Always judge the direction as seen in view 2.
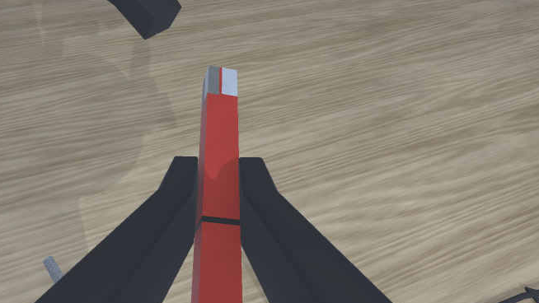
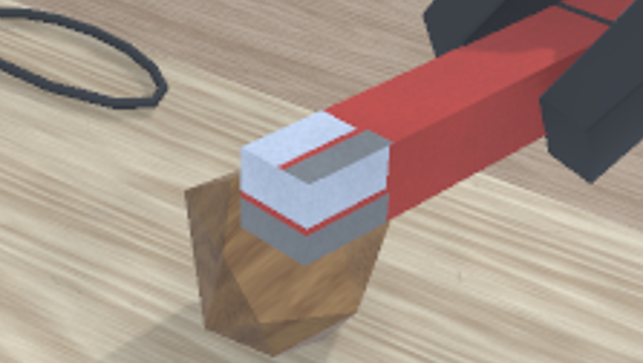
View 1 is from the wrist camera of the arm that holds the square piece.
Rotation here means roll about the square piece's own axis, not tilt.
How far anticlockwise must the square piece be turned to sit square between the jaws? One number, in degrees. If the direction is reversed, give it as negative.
-13
